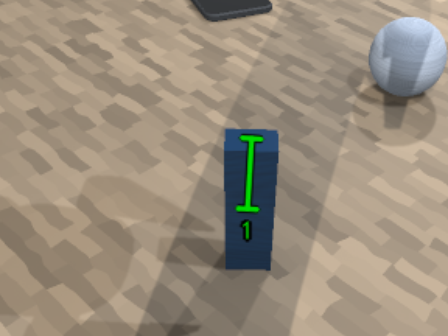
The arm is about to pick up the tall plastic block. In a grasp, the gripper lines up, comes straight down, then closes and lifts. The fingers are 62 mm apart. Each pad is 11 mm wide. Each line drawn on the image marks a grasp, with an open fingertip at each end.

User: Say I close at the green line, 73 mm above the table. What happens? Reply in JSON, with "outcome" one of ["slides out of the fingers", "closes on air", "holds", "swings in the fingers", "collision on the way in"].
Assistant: {"outcome": "holds"}
